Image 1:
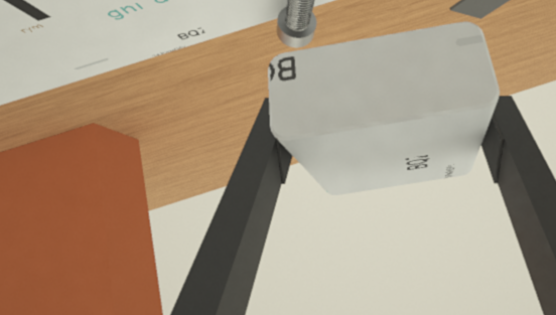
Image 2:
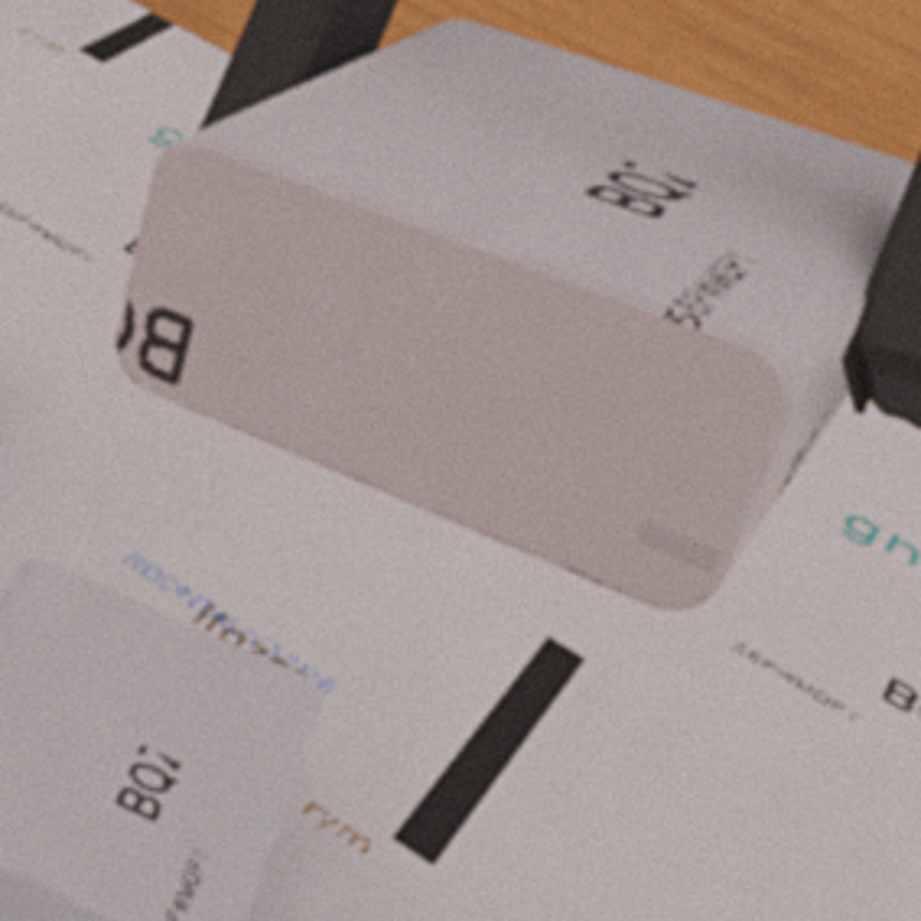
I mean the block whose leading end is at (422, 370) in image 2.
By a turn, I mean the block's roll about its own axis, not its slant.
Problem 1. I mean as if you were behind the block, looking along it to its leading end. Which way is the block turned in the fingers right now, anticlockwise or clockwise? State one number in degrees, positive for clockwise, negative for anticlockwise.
-8
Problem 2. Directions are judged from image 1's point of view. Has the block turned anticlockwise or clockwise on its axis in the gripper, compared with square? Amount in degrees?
Anticlockwise, 8°
